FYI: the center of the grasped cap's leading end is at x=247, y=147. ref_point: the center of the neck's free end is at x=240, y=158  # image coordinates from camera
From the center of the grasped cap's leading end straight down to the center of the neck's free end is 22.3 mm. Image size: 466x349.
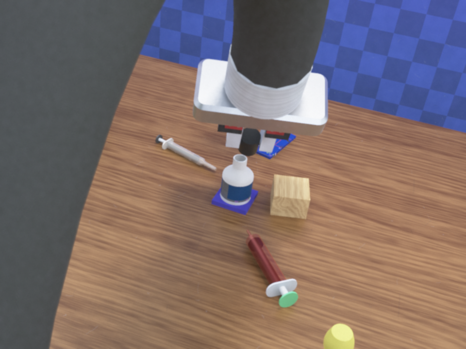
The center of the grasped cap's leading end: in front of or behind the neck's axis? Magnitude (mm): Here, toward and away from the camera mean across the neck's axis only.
12 mm in front
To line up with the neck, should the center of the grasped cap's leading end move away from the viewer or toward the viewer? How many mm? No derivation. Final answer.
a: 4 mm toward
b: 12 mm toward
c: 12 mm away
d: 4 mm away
c
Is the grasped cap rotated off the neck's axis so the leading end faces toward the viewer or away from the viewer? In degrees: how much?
24° away
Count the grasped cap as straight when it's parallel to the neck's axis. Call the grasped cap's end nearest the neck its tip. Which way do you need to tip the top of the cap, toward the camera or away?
away
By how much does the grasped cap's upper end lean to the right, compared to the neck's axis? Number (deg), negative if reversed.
4
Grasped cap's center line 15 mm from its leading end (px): x=249, y=140
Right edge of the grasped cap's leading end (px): x=257, y=149
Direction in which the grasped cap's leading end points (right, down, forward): [-0.12, 0.48, 0.87]
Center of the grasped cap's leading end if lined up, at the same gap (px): x=242, y=141
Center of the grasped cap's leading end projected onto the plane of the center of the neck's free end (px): x=245, y=165
